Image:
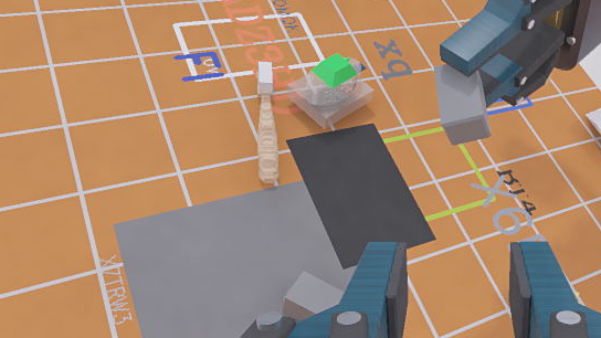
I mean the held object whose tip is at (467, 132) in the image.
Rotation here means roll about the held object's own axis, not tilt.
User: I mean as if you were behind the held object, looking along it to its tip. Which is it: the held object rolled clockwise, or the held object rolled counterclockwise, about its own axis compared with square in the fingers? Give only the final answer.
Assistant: clockwise
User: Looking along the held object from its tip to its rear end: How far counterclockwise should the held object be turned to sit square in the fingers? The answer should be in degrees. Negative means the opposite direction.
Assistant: -14.7
